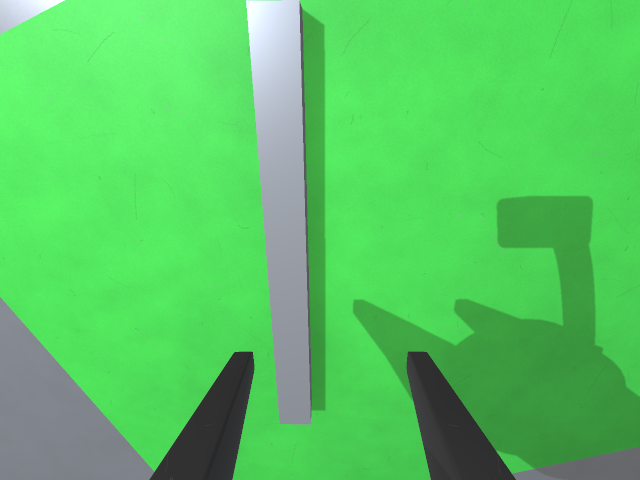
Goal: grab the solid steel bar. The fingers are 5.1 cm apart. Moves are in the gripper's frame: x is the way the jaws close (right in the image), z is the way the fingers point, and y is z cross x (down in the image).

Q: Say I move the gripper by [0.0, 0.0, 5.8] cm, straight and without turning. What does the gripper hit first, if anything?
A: Nothing

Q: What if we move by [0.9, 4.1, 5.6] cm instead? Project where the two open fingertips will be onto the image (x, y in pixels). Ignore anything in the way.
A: [298, 343] and [396, 343]

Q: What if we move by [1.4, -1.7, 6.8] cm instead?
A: [304, 233] and [410, 232]
